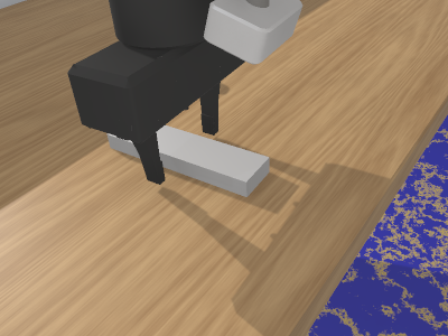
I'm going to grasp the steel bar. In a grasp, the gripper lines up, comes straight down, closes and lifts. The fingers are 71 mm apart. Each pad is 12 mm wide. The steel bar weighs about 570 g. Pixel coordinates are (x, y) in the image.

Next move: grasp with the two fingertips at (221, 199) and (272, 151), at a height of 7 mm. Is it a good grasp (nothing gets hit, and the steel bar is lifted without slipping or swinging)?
No.
